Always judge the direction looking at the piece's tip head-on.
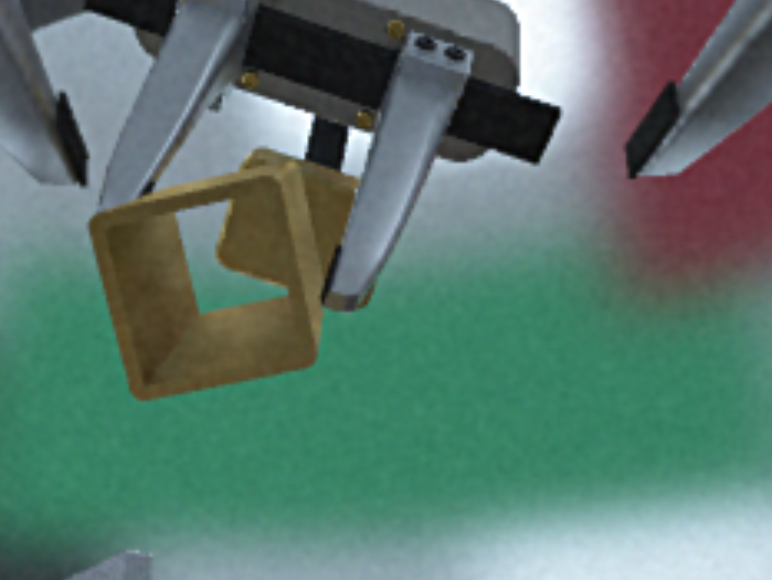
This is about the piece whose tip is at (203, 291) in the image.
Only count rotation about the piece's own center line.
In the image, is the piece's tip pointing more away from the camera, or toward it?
Toward
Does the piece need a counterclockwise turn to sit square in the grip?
No
